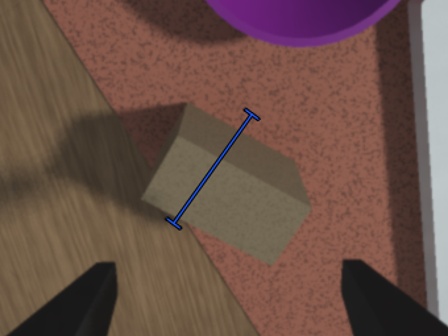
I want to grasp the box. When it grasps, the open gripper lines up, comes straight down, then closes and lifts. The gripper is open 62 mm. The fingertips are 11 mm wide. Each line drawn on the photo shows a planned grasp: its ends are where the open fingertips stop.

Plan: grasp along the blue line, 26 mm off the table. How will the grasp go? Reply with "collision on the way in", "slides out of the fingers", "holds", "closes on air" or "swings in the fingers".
holds
